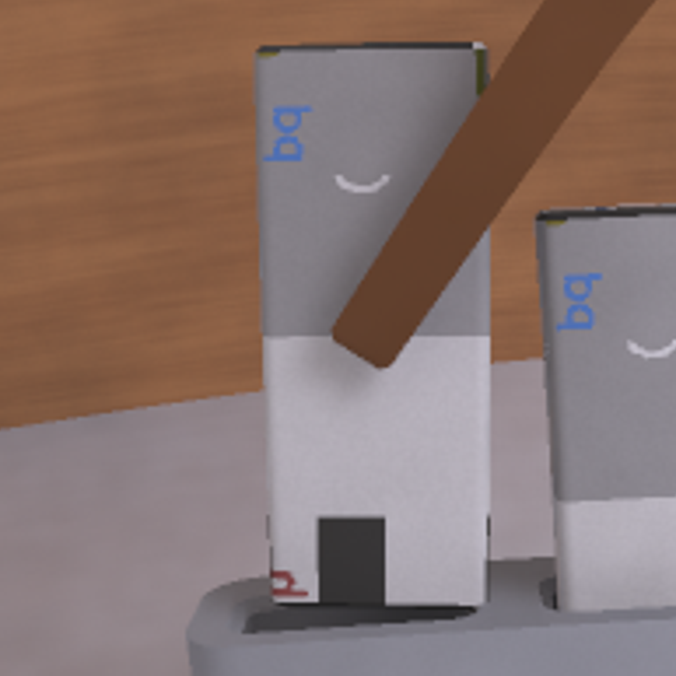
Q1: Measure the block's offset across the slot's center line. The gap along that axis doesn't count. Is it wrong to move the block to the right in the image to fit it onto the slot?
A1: Yes

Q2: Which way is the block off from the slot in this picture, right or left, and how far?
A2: Right, 4.5 mm

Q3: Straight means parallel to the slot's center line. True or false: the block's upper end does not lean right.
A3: false

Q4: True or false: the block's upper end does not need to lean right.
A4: true

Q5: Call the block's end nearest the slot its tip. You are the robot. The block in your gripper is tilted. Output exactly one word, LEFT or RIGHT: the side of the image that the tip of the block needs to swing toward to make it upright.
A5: RIGHT
